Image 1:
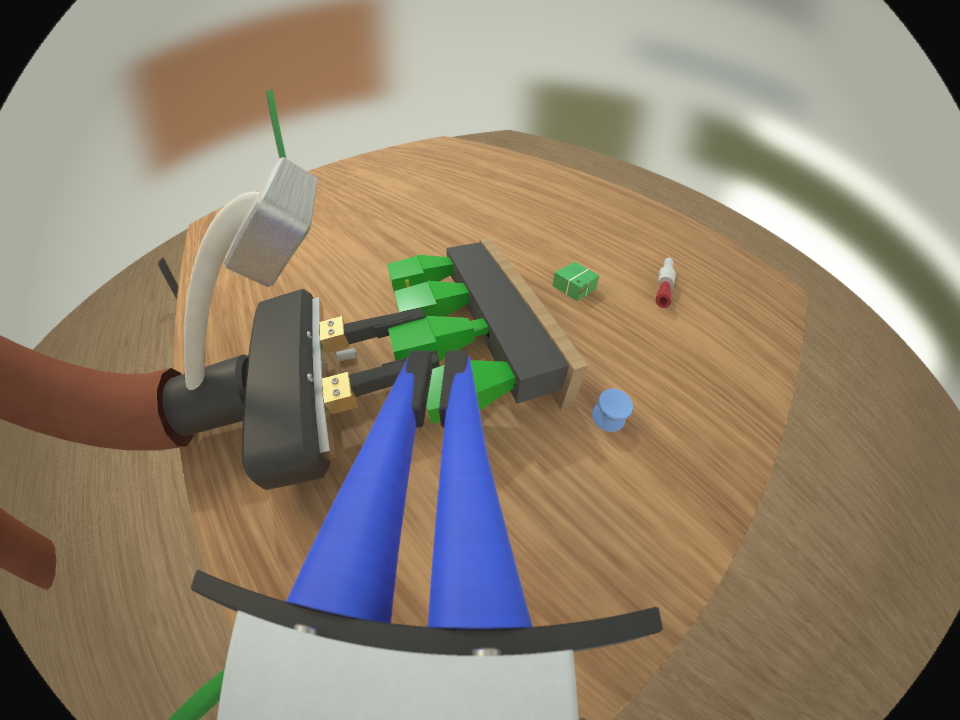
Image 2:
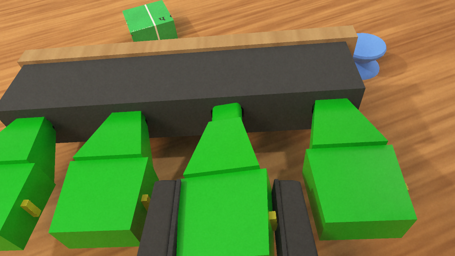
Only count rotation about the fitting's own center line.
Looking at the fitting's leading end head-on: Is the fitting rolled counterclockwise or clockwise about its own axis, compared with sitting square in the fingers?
Clockwise
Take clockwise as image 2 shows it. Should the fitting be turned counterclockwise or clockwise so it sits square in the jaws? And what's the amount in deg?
Clockwise, 12.9 degrees
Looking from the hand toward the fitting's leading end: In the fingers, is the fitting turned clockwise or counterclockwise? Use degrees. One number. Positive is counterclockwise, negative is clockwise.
12.9
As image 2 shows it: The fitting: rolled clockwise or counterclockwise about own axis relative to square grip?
Counterclockwise
